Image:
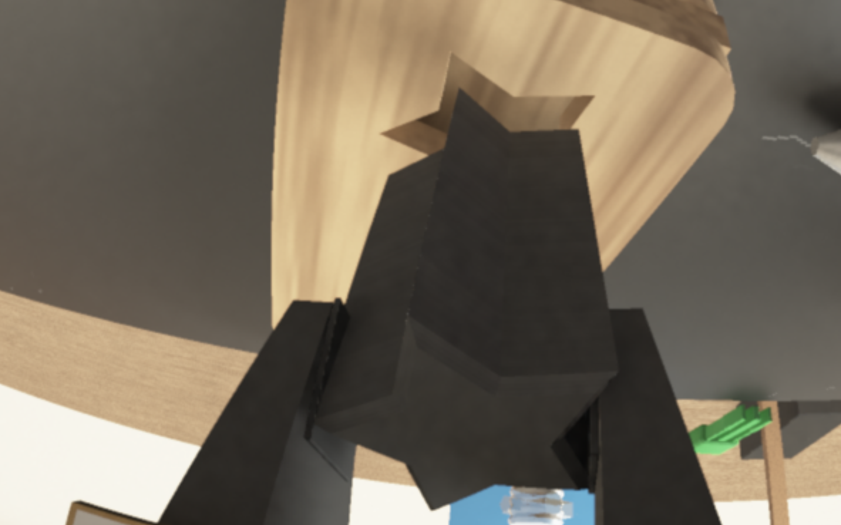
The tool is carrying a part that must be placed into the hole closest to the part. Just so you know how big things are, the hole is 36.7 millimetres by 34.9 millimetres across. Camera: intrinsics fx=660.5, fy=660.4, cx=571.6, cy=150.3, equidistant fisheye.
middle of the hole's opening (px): [493, 140]
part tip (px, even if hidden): [490, 175]
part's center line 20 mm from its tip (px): [483, 255]
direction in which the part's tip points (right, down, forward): [-0.06, -0.46, 0.88]
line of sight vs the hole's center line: 48°
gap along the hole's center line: 9.5 mm
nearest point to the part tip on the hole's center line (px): [487, 186]
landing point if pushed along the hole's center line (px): [496, 129]
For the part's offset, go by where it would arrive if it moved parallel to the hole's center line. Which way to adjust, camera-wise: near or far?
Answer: Far.
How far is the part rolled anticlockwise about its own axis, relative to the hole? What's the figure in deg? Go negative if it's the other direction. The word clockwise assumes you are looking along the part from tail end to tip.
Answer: -1
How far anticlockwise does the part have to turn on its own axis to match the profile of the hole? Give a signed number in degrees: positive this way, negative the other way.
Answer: 1
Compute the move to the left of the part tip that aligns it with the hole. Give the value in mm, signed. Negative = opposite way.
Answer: 0.3
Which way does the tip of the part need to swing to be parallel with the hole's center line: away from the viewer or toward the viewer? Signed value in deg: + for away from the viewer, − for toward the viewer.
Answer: -21
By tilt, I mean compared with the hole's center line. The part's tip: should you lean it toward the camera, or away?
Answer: toward
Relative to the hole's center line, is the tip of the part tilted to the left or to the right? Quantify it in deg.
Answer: 1° left
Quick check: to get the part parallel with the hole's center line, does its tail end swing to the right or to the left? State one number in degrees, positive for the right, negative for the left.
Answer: -1
